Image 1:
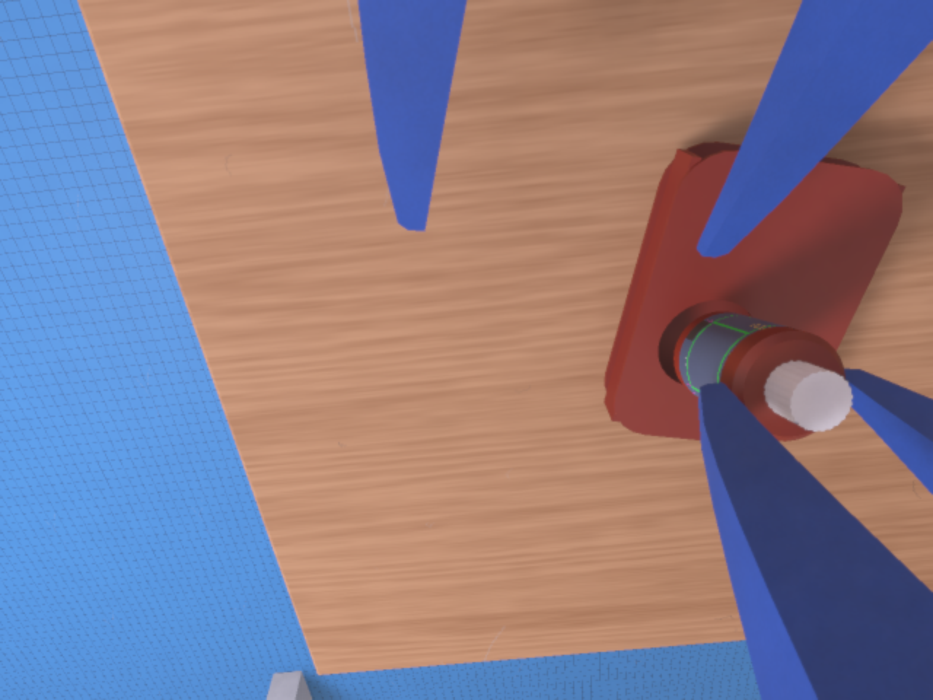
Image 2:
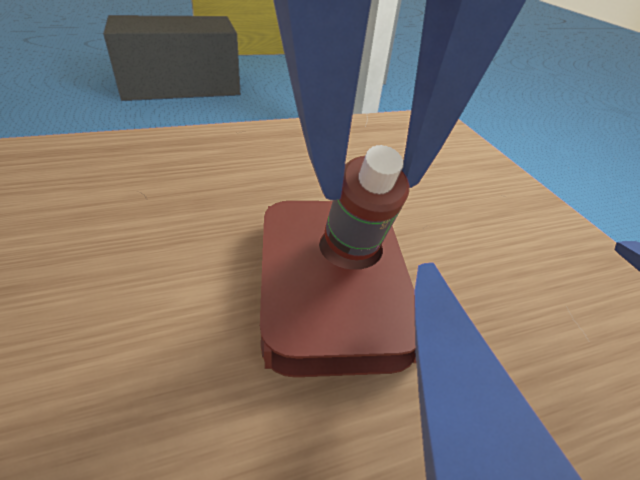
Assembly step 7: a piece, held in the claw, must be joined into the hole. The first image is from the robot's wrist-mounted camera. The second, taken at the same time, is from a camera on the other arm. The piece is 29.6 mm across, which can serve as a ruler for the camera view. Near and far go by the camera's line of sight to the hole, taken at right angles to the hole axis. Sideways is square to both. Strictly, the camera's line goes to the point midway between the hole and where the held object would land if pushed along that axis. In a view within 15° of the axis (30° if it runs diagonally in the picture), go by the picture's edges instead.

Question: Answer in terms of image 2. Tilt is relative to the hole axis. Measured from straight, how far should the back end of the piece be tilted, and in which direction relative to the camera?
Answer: 16.4°, away from the camera
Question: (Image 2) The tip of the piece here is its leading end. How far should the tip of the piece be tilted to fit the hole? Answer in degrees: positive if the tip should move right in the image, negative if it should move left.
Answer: +6.9°
